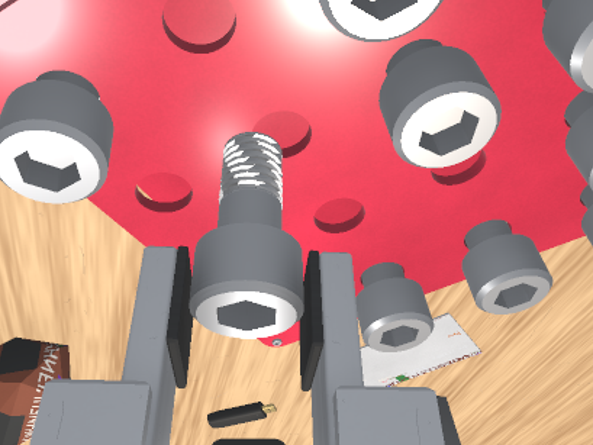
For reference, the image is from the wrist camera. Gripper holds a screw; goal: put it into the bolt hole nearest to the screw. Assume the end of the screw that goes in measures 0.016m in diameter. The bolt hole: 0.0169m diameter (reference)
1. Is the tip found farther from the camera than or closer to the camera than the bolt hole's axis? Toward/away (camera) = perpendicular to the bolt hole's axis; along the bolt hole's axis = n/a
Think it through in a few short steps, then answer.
Tip at (252, 151), bolt hole at (281, 135)
Gap along the axis ≈ 7.0 mm
Pushed straight in, it lands at (250, 134)
Its miss has a component of 5.0 px closer to the camera
Scale that way ≈ 2.83 px/mm
Offset = 5.0 / 2.83 = 1.8 mm
Answer: closer
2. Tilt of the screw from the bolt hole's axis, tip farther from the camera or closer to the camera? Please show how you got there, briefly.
If it were straight, the screw would be seen about 41° from end-on
It's seen about 46° from end-on
Its tail end leans 46 - 41 = 5° farther from the camera, so its tip points closer to the camera
Answer: closer
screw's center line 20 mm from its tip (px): (250, 210)
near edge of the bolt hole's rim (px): (278, 111)
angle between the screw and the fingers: 0°
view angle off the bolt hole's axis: 40°
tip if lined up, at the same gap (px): (284, 152)
